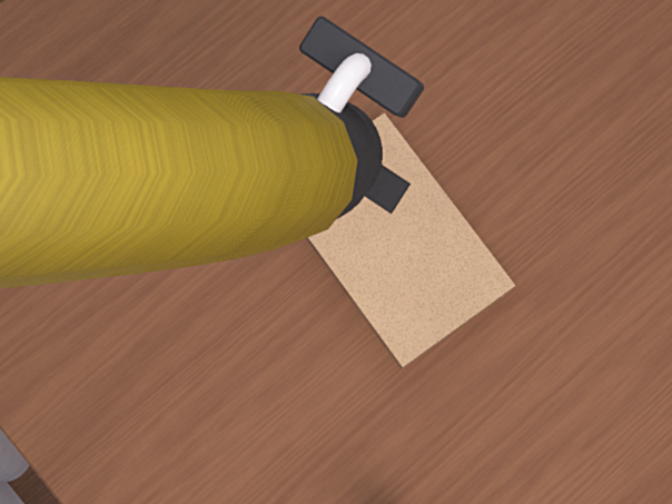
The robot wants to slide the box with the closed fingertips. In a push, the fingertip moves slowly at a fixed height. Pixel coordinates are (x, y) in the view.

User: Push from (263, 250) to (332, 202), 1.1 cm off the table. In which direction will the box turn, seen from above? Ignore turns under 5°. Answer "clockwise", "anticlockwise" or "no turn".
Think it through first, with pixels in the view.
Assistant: In the view, it goes mostly right.
The center of mass is at (392, 240).
The push's line passes above the center of mass.
Pushing right, above the center of mass, turns it clockwise.
Answer: clockwise
